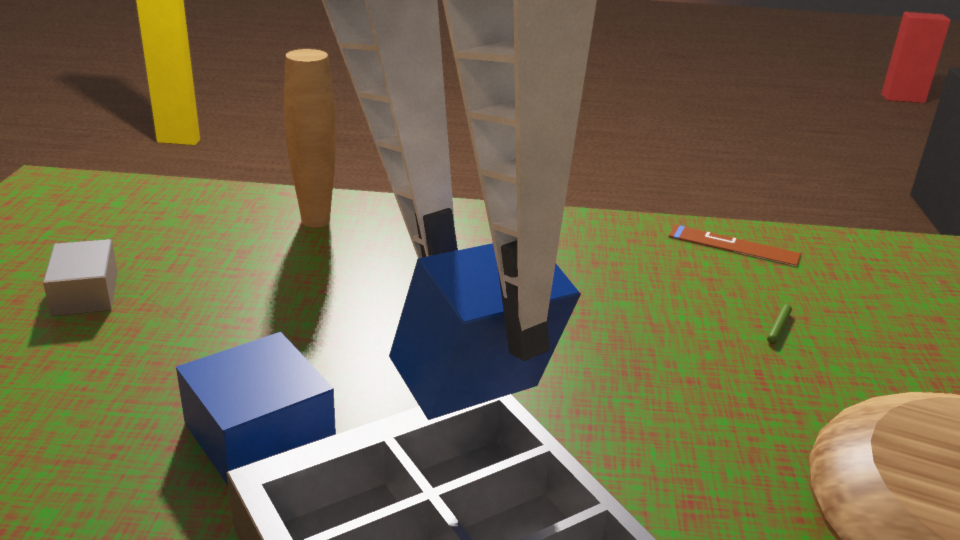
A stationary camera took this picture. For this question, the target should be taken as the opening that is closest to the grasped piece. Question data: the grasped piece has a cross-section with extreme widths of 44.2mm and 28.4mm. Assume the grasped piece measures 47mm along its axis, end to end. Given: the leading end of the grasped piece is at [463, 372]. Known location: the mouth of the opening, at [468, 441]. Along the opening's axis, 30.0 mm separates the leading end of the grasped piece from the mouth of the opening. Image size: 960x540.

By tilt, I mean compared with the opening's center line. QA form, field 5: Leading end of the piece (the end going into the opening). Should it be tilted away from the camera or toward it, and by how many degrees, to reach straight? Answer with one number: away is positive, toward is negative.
-12°
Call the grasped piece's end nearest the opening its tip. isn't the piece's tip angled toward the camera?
no
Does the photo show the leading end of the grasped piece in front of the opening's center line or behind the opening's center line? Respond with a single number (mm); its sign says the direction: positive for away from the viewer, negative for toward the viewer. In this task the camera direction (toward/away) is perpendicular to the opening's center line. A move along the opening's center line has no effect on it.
+0.3
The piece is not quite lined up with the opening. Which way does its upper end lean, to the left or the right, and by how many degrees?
To the right, 13°
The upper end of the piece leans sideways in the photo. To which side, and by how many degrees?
Right, 13°
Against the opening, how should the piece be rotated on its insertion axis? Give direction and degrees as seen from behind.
Clockwise 2°
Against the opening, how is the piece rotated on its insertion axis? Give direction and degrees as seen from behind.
Anticlockwise 2°
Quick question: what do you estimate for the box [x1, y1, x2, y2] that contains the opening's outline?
[392, 399, 544, 488]
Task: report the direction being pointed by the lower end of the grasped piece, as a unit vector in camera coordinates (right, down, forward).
[-0.26, 0.71, 0.65]
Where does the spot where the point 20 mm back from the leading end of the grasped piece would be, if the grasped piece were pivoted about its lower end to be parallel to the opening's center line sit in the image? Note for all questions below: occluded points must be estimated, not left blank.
[465, 323]
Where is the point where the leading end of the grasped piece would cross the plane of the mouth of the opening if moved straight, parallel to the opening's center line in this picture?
[460, 440]
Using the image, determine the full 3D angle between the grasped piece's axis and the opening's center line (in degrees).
17°
